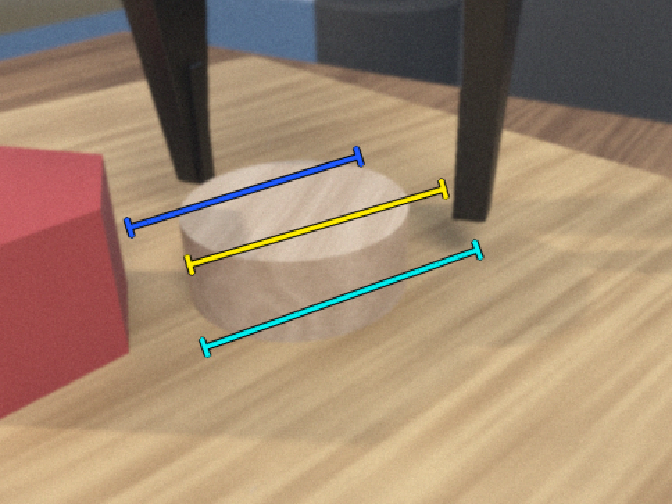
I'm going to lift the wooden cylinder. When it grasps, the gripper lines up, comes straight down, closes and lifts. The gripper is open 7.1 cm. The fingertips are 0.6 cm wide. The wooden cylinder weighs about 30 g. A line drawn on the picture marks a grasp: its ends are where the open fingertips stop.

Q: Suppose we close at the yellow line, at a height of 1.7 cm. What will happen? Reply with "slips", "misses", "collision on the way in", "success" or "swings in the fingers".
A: success
